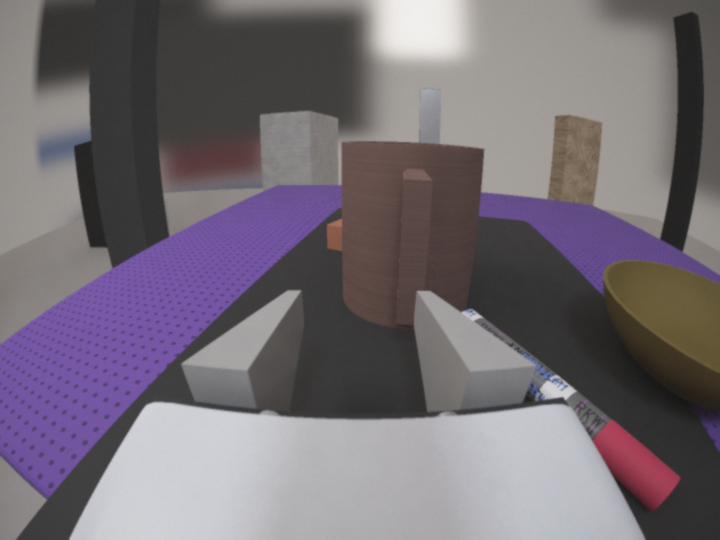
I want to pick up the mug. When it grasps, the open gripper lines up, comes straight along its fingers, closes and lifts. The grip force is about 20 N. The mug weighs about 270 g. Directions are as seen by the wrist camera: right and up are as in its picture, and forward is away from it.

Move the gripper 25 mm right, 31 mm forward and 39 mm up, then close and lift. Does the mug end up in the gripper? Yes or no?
Yes
